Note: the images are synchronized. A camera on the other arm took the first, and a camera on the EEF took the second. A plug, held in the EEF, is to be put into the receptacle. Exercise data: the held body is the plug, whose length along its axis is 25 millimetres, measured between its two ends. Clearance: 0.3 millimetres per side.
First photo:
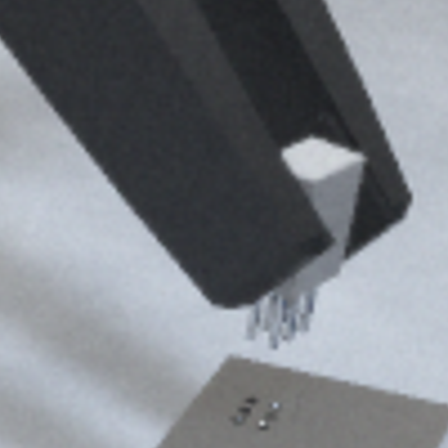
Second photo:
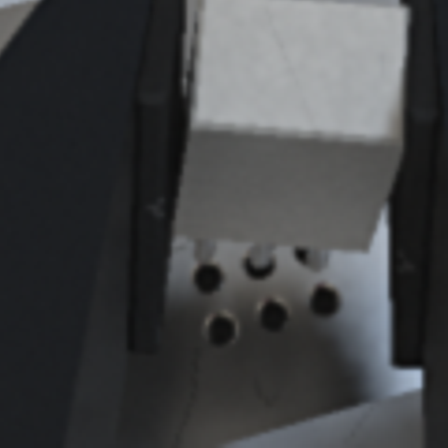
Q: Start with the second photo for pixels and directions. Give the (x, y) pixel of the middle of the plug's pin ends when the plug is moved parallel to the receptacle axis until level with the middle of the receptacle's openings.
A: [257, 282]
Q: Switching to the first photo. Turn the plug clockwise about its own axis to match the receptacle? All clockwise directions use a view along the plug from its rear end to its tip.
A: no
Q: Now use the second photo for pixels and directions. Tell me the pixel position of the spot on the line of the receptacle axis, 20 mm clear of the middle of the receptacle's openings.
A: [274, 189]
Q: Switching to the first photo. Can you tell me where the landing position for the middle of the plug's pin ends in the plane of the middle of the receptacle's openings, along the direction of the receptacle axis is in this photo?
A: [262, 412]
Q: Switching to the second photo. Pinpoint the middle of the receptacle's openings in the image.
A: [266, 288]
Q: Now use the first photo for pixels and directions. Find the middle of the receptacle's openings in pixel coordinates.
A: [257, 413]
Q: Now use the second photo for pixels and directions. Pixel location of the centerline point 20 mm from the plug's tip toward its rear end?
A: [293, 99]
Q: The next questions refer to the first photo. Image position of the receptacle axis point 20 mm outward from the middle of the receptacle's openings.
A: [283, 273]
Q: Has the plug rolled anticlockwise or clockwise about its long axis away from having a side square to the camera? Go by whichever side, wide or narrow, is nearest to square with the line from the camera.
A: clockwise
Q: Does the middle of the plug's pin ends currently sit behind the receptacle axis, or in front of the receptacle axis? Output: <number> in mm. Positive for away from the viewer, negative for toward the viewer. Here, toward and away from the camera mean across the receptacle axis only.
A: +0.3
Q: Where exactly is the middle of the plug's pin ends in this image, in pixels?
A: [276, 334]
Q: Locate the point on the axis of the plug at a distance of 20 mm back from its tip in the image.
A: [305, 193]
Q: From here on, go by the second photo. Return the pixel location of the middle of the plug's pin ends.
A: [261, 228]
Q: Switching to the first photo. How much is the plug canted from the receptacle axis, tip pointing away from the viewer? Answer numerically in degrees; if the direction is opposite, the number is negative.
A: +5
